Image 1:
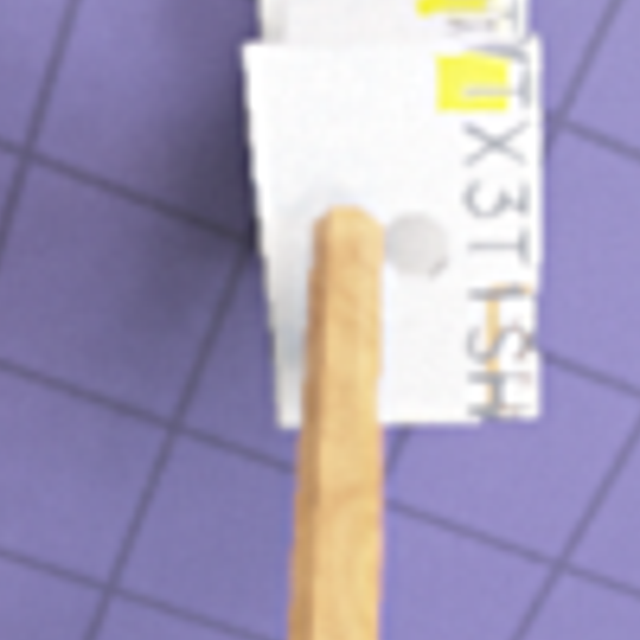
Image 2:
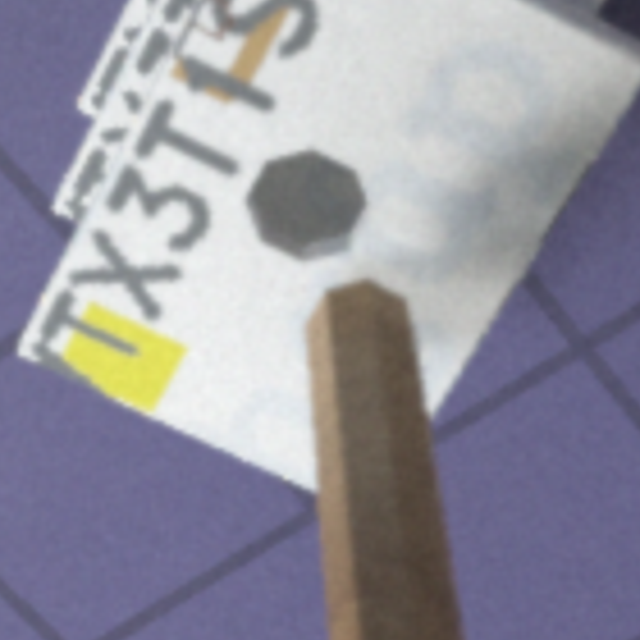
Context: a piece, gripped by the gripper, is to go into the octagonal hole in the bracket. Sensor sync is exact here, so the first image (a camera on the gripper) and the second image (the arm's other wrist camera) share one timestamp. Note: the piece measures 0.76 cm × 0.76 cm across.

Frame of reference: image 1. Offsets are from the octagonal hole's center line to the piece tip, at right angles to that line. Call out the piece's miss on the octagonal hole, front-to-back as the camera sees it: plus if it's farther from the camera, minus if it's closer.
-4.1 mm
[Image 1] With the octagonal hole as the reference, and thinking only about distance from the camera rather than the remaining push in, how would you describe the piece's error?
Closer to the camera than the target
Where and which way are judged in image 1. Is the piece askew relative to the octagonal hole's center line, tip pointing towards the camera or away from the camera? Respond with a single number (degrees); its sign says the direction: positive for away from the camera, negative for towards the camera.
-9
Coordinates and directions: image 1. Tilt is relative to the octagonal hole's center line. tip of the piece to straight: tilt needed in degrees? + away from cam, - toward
+9°
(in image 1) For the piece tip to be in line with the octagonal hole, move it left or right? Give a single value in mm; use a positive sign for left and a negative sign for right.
-7.0
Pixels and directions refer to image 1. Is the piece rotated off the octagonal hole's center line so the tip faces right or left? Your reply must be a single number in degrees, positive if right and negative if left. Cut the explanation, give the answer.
0
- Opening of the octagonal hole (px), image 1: (413, 249)
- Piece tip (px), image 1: (348, 235)
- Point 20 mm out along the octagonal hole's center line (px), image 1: (415, 337)
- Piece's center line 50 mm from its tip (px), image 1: (336, 565)
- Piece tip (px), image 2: (360, 331)
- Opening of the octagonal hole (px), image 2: (307, 206)
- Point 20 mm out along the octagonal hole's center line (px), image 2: (291, 350)
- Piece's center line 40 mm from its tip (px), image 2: (391, 587)
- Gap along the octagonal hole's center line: 5.3 mm
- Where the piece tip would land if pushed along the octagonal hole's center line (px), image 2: (363, 294)
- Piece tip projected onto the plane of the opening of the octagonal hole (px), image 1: (348, 213)
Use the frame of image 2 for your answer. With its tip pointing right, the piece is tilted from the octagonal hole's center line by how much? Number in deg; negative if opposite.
-4
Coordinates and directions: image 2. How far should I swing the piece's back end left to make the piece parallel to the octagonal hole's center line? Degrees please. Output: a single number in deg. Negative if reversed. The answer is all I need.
4
